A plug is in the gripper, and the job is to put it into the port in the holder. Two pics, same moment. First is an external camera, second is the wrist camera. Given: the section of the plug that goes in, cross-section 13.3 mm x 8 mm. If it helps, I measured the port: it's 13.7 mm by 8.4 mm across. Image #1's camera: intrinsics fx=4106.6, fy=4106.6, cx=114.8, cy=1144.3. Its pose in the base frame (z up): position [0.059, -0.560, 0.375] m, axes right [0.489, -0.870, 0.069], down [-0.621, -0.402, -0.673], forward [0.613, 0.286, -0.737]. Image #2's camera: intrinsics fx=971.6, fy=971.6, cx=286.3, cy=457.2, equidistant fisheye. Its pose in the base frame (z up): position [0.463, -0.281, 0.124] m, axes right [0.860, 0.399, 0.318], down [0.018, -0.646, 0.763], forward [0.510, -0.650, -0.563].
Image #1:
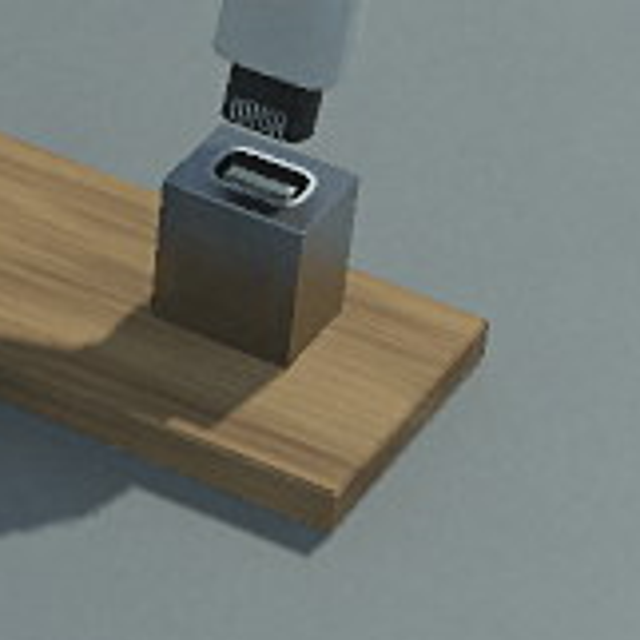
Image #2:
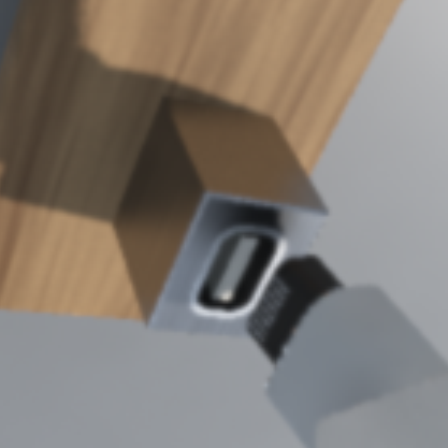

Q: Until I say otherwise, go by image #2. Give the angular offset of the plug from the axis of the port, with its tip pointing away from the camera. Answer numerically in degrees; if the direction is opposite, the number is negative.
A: -11
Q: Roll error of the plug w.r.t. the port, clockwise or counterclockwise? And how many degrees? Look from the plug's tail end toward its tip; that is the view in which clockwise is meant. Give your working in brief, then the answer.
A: Across its tip, its midline runs from [261, 330] to [302, 254]
Matched to the port, that would run from [262, 330] to [302, 254]
So it's rolled about 0°
Answer: 0 deg
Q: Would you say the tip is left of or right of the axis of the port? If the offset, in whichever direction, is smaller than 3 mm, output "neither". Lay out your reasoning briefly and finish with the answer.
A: Tip at [281, 293], port at [237, 273]
Gap along the axis ≈ 5.7 mm
Pushed straight in, it lands at [268, 265]
Its miss has a component of 31.5 px right
Scale that way ≈ 7.53 px/mm
Offset = 31.5 / 7.53 = 4.2 mm
Answer: right
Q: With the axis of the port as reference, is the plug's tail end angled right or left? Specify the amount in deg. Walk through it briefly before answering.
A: Tip at [281, 293]
10 mm back along its center line: [325, 346]
If it were straight, that would be at [307, 346]
The difference has a component of 17.3 px right
At about 8.07 px/mm, that's 17.3 / 8.07 = 2.1 mm
Its tail end leans asin(2.1 / 10) = 12° that way, so its tip points left
Answer: 12 deg right
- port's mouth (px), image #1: [261, 176]
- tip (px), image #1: [266, 125]
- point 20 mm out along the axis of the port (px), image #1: [275, 56]
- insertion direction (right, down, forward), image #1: [-0.07, 0.67, 0.74]
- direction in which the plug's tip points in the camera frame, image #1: [-0.20, 0.82, 0.53]
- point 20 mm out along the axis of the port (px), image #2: [284, 380]
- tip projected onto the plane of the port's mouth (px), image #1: [262, 159]
